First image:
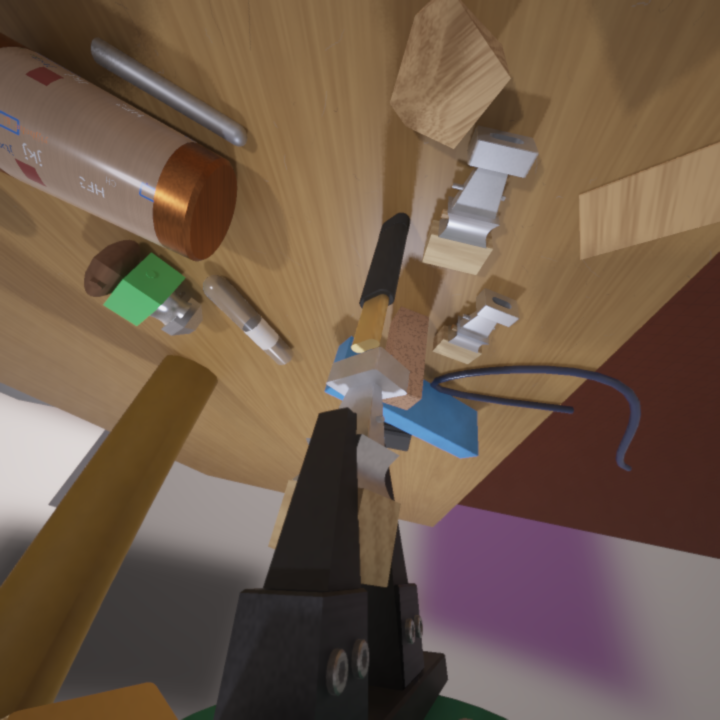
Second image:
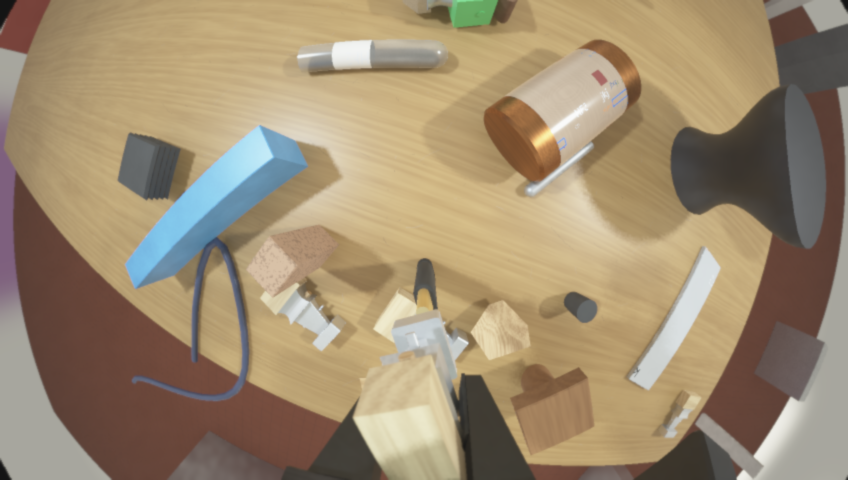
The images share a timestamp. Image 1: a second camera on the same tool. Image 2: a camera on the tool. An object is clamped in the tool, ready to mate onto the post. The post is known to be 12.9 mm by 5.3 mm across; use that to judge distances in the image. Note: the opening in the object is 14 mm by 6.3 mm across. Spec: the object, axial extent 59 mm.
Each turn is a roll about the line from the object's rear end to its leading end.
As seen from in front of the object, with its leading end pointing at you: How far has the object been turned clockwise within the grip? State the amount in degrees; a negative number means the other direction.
+19
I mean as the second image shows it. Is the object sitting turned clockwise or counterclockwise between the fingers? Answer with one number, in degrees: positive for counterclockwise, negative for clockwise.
+19
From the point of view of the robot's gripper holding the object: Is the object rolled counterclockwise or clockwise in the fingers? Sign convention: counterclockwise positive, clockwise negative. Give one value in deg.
+19
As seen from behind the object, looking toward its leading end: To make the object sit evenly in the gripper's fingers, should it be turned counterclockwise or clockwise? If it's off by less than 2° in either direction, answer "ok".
clockwise
